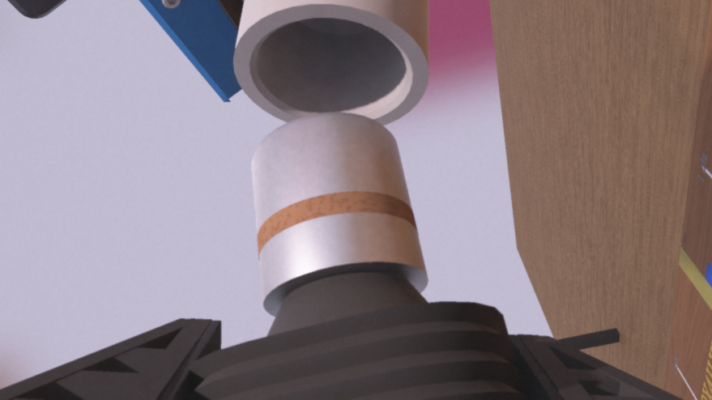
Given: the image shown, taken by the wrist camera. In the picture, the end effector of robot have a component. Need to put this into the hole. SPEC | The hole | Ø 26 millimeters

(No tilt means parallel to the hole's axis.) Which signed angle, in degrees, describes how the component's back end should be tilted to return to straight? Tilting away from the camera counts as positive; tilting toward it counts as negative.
+2.1°
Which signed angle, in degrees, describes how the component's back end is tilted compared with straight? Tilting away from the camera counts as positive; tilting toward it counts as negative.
-2.1°
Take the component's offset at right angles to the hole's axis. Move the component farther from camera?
No
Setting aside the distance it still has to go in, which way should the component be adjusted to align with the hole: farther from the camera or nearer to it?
Nearer
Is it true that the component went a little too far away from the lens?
Yes
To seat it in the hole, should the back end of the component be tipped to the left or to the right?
left
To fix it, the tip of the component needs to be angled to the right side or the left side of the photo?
It needs to be angled to the right side.
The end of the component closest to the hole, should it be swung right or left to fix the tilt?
It should be swung right.
